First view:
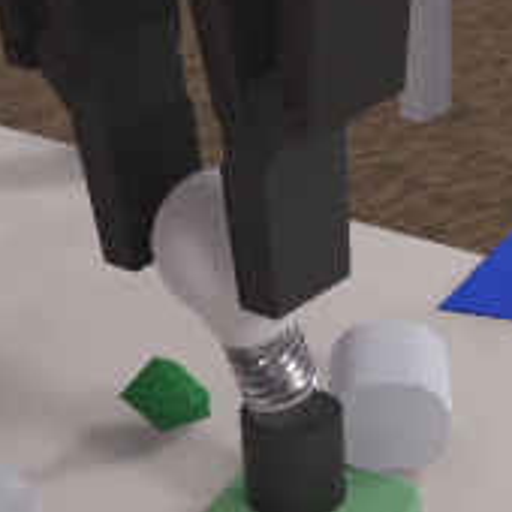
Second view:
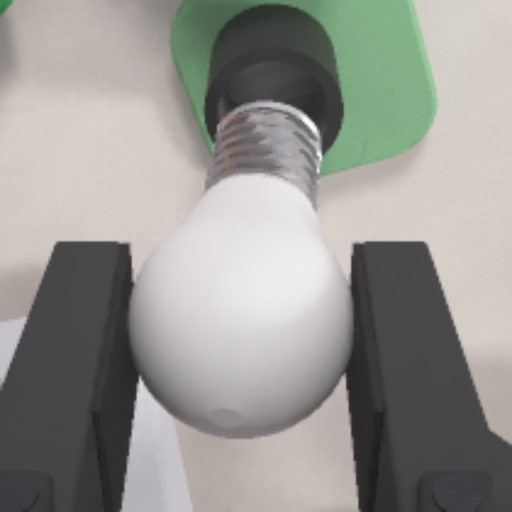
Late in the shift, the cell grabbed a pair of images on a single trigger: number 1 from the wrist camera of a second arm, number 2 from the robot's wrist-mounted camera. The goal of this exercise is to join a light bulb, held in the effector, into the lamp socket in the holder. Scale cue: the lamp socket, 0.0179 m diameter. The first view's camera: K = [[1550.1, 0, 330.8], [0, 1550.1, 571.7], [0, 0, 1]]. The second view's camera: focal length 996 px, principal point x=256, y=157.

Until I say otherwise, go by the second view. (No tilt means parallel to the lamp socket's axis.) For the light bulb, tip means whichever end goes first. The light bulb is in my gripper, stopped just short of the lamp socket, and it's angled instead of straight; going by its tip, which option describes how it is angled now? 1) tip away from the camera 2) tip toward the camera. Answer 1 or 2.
2
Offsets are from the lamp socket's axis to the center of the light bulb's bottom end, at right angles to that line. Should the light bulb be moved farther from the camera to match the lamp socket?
No
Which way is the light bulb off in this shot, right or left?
It's off to the left.
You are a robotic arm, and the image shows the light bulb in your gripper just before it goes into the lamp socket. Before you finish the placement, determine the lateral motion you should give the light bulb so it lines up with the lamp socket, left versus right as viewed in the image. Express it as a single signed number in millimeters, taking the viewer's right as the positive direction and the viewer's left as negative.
+0.8 mm
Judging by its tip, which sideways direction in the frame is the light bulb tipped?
Right
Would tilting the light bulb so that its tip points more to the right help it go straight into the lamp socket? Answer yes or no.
no
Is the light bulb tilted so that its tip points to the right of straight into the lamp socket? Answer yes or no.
yes
